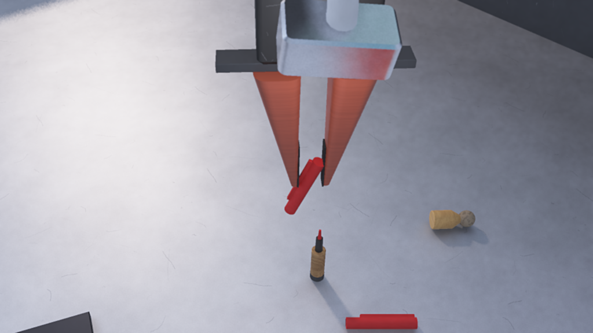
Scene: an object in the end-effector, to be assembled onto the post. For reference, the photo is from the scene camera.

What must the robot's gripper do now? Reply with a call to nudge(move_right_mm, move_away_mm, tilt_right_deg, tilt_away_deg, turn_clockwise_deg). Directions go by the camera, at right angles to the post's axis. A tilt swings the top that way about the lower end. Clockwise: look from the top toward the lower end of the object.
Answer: nudge(23.5, 1.1, -21, 3, 0)
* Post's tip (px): (320, 230)
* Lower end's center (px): (289, 210)
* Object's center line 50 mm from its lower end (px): (316, 165)
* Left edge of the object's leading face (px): (284, 208)
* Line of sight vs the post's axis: 43 degrees
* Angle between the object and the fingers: 21 degrees
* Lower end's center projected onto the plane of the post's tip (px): (289, 229)
